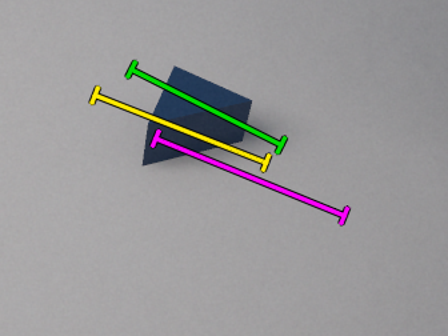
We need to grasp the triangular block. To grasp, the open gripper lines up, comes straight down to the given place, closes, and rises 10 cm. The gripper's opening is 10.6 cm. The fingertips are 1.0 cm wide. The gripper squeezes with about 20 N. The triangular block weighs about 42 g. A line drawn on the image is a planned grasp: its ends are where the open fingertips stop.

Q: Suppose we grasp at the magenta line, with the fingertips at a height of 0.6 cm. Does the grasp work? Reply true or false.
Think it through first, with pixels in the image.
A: Open fingertips: [155, 138] and [344, 215]
Way in: a finger hits the triangular block at [164, 101].
Answer: false
